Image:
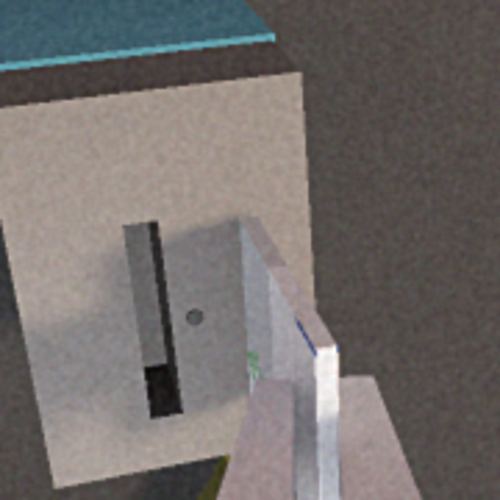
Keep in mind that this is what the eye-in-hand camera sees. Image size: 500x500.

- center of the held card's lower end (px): [253, 309]
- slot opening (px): [154, 324]
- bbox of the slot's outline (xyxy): [122, 220, 183, 419]
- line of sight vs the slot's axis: 28°
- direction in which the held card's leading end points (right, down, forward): [-0.31, -0.47, 0.83]
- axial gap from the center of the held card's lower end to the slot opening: 1.0 mm
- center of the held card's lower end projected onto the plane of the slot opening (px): [251, 306]
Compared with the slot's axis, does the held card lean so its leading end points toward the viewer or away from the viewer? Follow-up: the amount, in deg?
0°
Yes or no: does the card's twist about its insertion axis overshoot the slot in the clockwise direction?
Yes
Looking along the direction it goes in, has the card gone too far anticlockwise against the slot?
No
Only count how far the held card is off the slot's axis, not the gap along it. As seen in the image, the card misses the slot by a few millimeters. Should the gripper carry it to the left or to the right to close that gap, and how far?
To the left, 11.4 mm
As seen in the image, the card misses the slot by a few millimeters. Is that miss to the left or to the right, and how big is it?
To the right, 11.4 mm
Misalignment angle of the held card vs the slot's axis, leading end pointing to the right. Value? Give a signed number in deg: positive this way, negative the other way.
-1
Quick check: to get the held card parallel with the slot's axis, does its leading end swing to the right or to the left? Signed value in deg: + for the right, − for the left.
1
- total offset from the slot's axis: 11.7 mm
